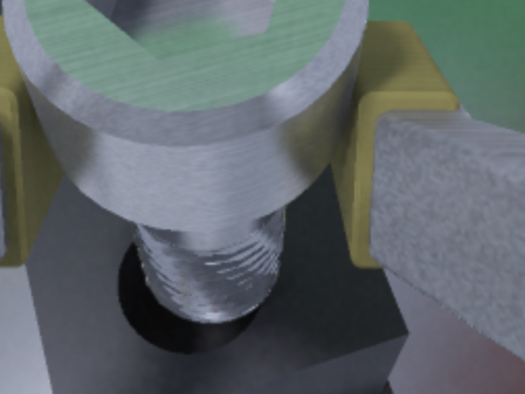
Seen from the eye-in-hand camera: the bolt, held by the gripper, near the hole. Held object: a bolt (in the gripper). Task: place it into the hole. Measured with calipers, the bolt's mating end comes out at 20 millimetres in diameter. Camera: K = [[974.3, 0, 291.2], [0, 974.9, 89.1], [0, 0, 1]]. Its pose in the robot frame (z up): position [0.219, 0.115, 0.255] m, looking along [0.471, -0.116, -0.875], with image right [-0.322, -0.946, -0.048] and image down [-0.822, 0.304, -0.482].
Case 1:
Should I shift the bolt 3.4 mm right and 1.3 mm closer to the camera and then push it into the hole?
No. That move goes the wrong way. Move the bolt 3.4 mm left and 1.3 mm closer to the camera. Then guide it straight in.
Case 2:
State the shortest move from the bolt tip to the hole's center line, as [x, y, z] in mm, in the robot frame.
[-0.8, 3.5, 0.3]
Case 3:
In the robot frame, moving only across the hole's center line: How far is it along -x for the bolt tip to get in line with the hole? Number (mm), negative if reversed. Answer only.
0.8
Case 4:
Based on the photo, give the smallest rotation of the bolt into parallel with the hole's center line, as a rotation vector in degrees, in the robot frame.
[0, 0, 0]
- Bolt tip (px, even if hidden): (213, 258)
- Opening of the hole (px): (191, 280)
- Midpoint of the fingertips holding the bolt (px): (201, 91)
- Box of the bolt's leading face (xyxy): [149, 200, 276, 320]
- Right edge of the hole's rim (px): (264, 269)
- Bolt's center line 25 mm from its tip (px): (206, 184)
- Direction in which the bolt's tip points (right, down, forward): [-0.04, 0.51, 0.86]
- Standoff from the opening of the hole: 3.9 mm
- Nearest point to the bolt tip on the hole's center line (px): (190, 270)
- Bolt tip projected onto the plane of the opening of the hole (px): (213, 268)
